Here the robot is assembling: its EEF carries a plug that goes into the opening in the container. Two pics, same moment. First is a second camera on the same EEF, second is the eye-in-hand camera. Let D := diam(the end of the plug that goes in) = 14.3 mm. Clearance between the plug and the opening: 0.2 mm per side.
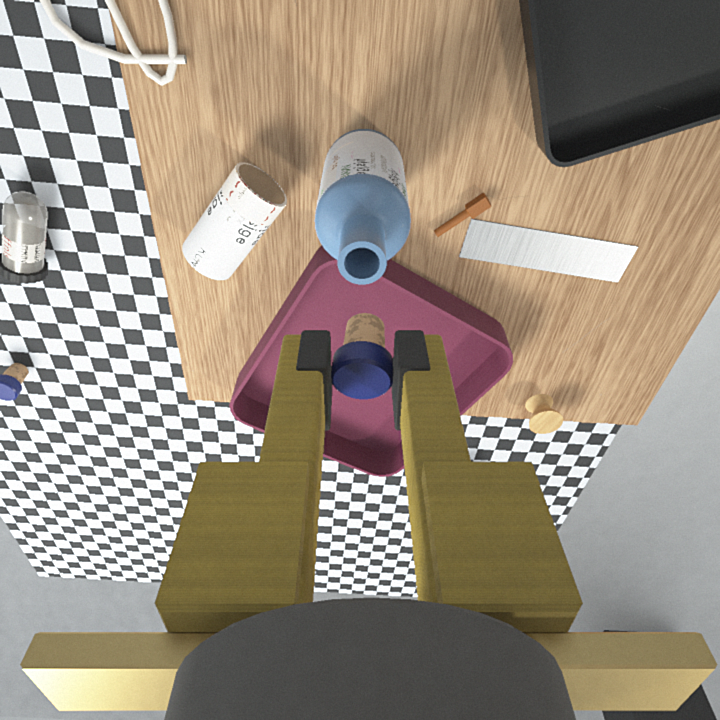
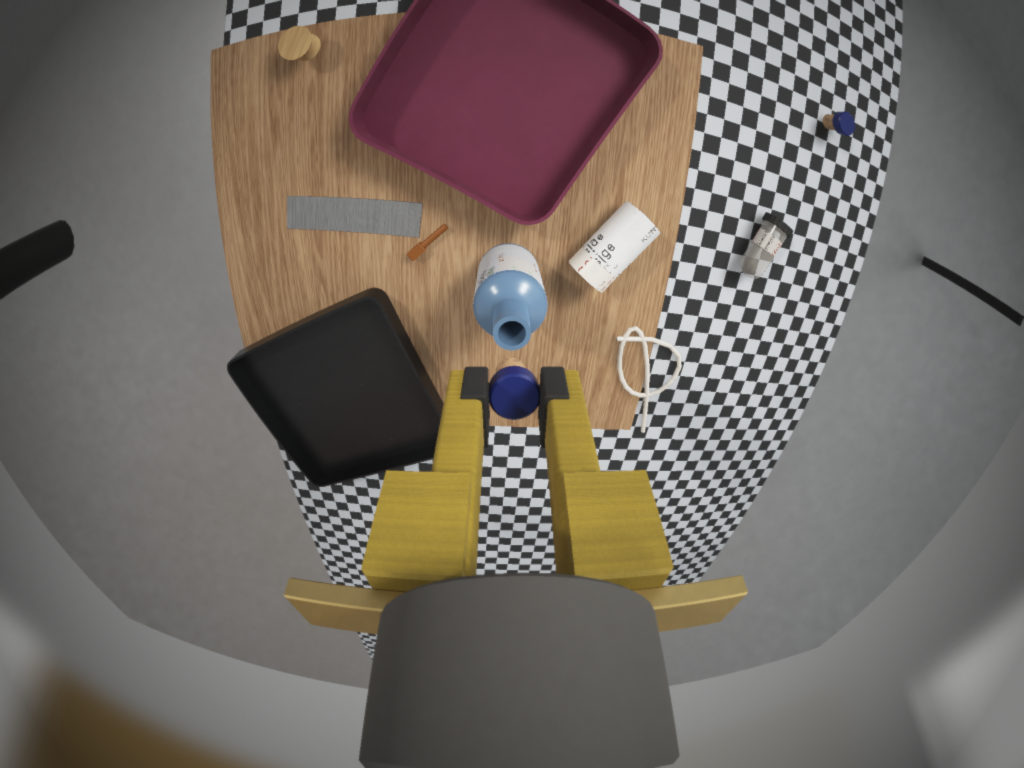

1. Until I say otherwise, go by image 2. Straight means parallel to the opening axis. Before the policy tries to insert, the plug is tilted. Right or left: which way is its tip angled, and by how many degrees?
Left, 2.9 degrees

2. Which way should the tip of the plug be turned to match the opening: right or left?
Right

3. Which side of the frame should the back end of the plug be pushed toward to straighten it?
Left

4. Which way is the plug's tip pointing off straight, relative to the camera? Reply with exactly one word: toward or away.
away

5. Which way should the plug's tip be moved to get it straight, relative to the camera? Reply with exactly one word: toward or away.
toward

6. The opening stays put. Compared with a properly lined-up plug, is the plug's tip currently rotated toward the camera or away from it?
The tip is rotated 7.4° away from the camera.

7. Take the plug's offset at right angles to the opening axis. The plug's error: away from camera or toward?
Toward the camera.

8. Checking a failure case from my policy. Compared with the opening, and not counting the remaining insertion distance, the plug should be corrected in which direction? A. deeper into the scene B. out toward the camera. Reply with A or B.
A

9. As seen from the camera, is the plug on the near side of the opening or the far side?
near

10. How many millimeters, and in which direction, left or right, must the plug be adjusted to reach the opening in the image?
1.6 mm, right

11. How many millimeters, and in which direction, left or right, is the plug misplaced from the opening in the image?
1.6 mm, left
